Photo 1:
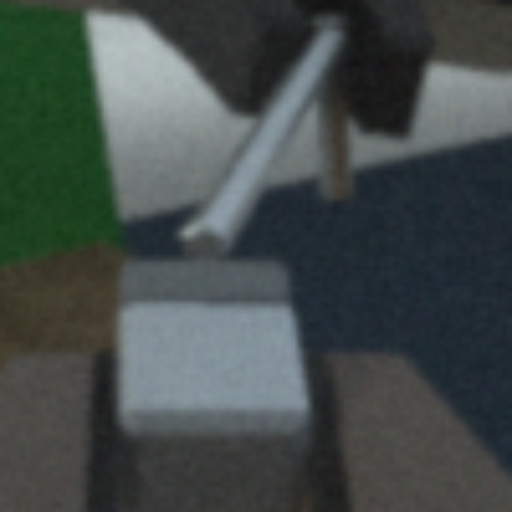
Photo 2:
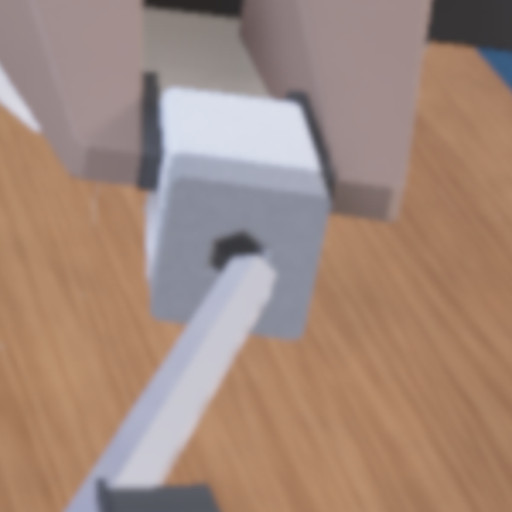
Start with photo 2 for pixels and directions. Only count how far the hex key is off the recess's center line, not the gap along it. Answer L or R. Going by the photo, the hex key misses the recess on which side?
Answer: R
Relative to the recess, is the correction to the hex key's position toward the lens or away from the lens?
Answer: Away from the lens
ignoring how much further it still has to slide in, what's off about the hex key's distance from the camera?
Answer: it's too close
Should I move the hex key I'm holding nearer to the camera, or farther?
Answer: I should move it farther.
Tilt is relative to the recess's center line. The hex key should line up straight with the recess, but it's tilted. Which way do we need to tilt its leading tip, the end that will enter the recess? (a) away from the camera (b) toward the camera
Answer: b
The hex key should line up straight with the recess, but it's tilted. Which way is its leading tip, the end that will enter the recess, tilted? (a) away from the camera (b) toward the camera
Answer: a
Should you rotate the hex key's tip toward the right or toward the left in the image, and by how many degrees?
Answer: Toward the left, 16°
